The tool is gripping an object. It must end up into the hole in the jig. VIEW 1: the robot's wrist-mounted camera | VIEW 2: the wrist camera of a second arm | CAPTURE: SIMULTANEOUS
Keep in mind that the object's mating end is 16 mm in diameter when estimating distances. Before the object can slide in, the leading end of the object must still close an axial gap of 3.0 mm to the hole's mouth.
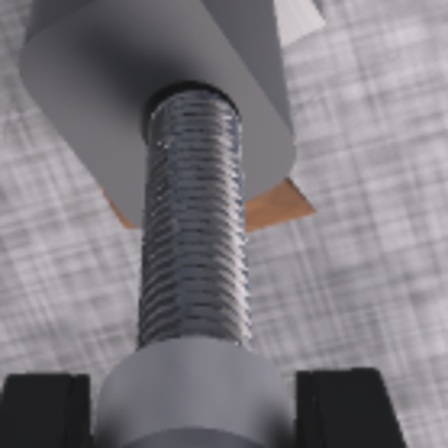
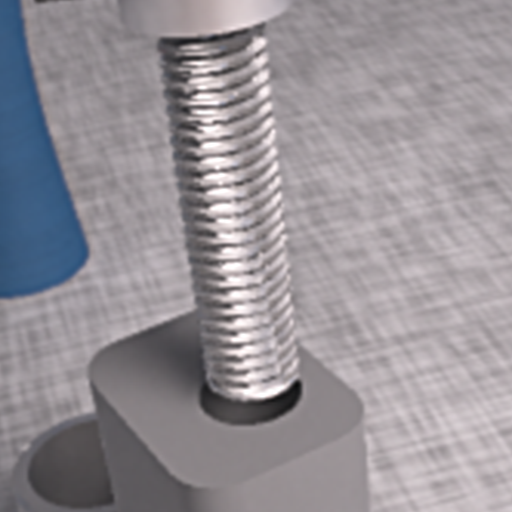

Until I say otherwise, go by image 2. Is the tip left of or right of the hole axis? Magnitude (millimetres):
1 mm right
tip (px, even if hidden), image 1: (194, 127)
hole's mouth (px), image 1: (189, 124)
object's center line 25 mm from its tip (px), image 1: (194, 218)
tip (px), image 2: (253, 374)
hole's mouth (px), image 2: (250, 393)
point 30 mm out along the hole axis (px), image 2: (232, 237)
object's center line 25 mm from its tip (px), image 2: (235, 244)
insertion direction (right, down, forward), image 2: [0.00, 0.74, 0.67]
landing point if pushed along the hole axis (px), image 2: (255, 388)
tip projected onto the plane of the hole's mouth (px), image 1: (194, 118)
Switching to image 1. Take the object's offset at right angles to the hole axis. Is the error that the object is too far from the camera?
No
